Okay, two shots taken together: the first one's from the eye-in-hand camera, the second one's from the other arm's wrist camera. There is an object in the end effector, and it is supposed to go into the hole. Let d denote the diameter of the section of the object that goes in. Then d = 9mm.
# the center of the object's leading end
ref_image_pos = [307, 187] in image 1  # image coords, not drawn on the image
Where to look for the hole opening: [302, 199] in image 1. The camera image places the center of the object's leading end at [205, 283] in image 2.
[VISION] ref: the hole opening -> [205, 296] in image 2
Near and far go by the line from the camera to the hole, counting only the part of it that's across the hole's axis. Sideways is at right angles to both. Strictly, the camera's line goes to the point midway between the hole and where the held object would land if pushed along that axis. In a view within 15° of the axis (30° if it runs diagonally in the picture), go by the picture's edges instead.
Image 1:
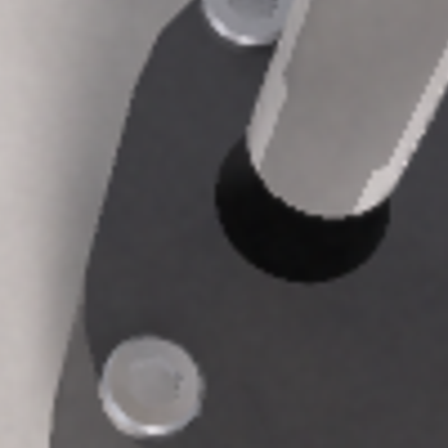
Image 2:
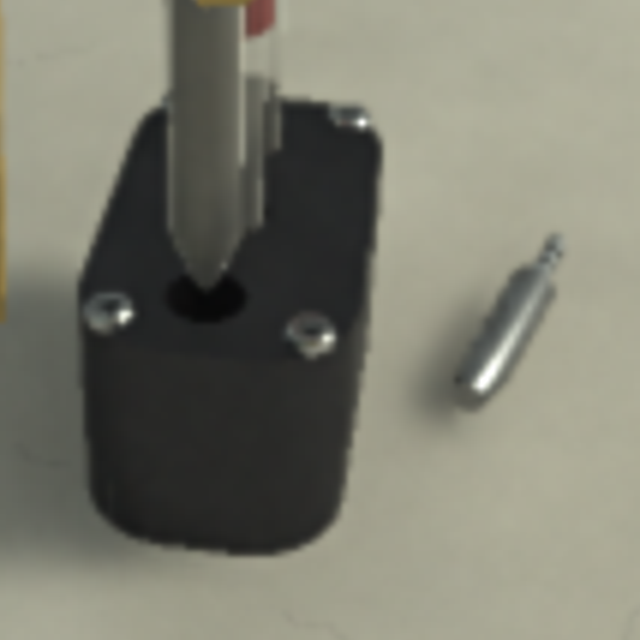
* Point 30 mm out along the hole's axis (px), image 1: [385, 8]
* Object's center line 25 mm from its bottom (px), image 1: [376, 29]
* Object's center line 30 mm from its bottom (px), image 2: [205, 75]
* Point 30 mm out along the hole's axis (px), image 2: [205, 91]
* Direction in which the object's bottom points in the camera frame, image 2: [0.08, 0.76, 0.64]
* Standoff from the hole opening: 2.2 mm
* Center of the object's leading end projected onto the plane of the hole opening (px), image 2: [205, 296]
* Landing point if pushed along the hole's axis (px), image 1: [302, 199]
